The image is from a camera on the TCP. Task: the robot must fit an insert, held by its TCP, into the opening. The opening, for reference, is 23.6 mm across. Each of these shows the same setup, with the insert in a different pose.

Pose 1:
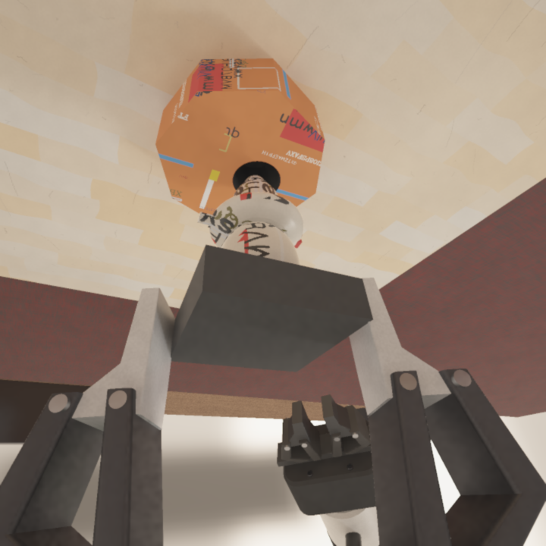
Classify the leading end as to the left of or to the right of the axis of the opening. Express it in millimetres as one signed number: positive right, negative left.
-1

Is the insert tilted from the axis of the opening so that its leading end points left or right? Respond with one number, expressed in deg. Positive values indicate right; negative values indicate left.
0.5
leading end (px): (254, 182)
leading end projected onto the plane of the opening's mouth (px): (254, 181)

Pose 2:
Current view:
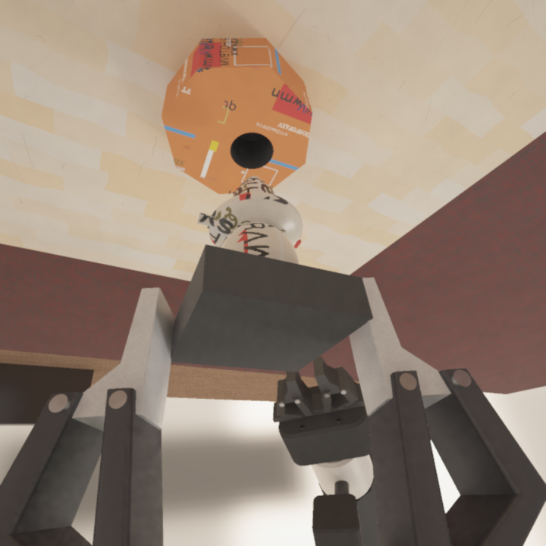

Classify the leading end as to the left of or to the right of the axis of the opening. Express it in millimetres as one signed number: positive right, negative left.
0

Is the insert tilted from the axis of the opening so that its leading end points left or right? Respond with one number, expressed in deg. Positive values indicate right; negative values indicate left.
0.2
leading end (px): (253, 183)
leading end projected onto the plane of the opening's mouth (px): (251, 146)

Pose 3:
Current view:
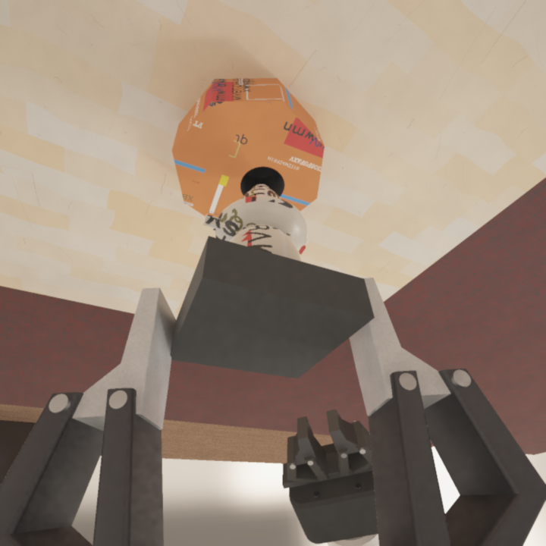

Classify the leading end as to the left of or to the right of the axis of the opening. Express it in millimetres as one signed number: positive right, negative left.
-1

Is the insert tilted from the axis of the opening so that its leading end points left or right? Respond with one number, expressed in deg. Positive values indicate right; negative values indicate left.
2.6
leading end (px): (261, 191)
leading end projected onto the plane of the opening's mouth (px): (260, 179)

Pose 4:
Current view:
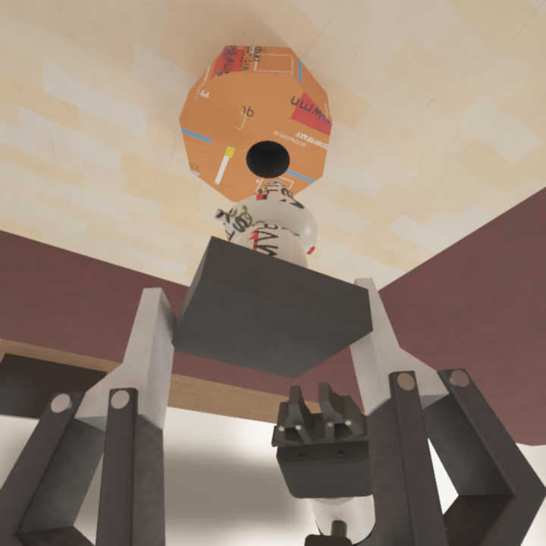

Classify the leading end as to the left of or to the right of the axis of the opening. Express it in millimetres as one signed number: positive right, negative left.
5

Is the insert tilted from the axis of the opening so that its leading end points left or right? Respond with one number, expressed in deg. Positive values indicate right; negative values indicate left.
2.4
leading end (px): (275, 187)
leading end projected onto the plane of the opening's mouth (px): (277, 160)

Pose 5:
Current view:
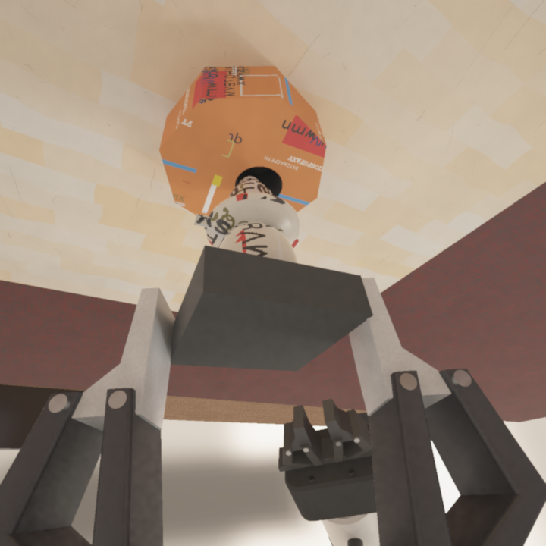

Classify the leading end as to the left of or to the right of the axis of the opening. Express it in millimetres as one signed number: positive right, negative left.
-4

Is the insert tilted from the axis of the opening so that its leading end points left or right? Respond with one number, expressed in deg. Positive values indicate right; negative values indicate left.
-1.5
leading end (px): (249, 183)
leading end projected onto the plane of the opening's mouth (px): (249, 183)

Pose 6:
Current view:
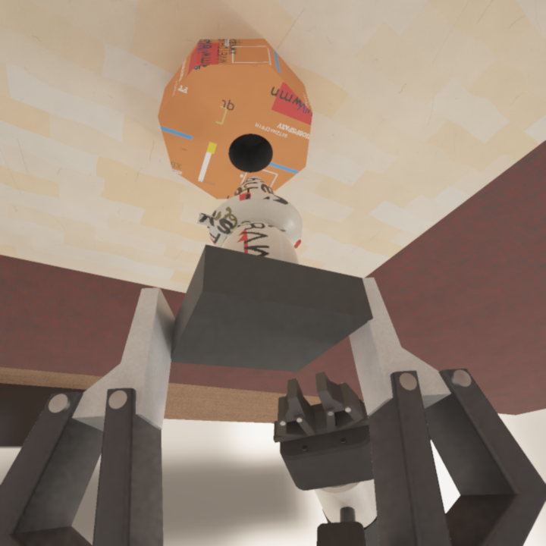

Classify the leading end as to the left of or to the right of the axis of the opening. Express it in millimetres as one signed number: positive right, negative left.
1

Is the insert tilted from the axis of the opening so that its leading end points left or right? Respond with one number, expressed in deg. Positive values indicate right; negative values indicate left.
0.1
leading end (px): (253, 183)
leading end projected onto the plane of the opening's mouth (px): (252, 154)

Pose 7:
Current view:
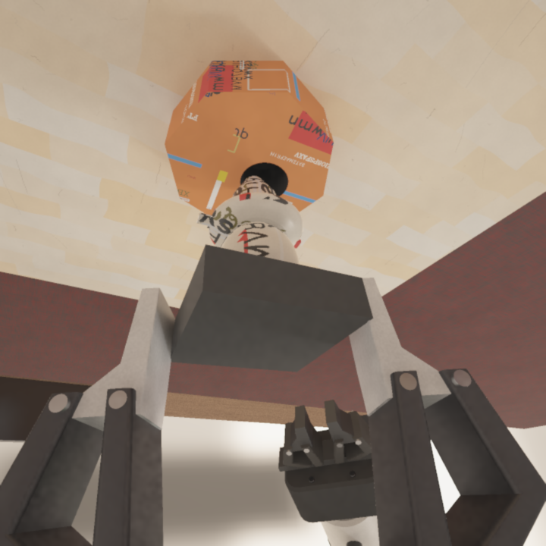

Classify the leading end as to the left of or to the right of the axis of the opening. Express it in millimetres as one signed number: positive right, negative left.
-5

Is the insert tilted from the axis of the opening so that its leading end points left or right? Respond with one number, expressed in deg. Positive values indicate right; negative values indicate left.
-1.5
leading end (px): (253, 183)
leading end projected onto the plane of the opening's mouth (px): (253, 183)

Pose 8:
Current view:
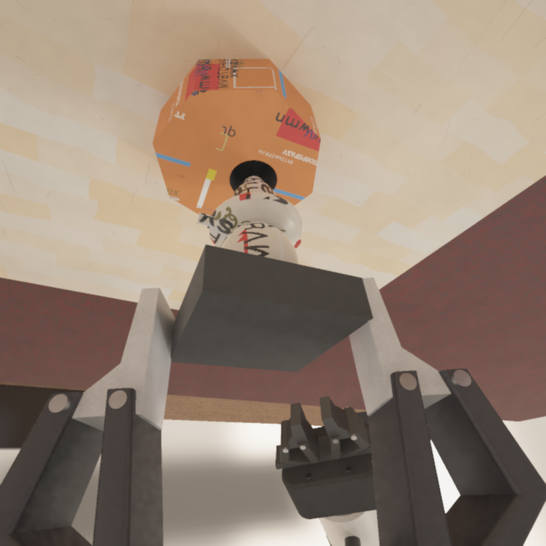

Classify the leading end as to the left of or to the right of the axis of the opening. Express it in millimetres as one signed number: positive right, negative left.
0

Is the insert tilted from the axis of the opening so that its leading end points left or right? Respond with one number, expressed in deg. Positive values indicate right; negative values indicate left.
0.0
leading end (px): (253, 183)
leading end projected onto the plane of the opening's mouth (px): (253, 180)
